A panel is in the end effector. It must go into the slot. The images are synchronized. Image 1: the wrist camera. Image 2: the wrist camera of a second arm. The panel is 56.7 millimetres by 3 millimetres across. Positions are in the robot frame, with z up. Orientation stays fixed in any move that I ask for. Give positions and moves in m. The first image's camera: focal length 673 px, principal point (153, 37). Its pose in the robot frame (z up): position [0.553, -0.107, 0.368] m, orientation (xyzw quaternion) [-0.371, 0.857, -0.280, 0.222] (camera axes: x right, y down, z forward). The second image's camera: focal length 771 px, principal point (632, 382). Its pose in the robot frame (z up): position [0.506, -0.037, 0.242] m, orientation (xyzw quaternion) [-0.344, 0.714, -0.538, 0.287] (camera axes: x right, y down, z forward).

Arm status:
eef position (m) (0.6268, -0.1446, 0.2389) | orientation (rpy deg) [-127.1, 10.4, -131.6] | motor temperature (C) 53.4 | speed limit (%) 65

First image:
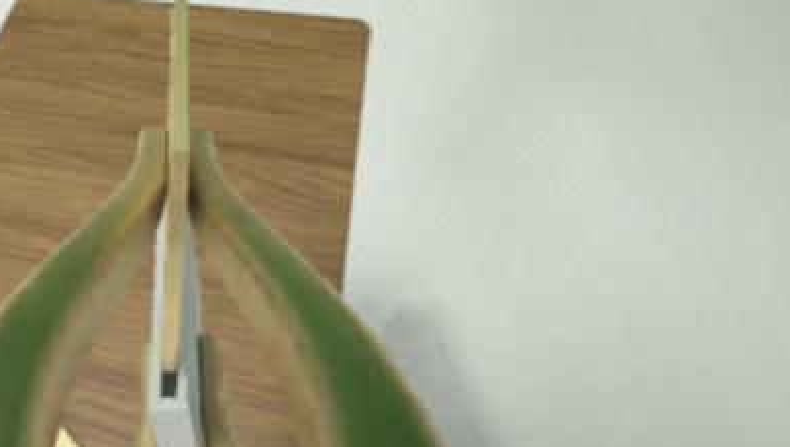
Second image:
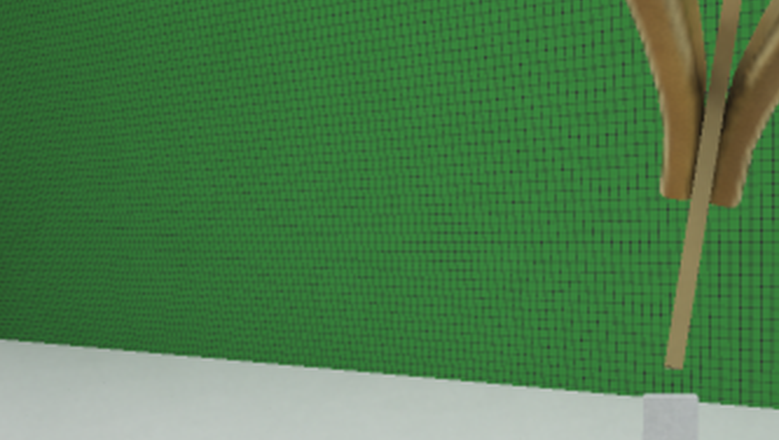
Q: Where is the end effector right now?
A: (0.6268, -0.1446, 0.2389)
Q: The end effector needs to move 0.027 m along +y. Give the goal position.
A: (0.6268, -0.1176, 0.2389)
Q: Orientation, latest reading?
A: [-127.1, 10.4, -131.6]
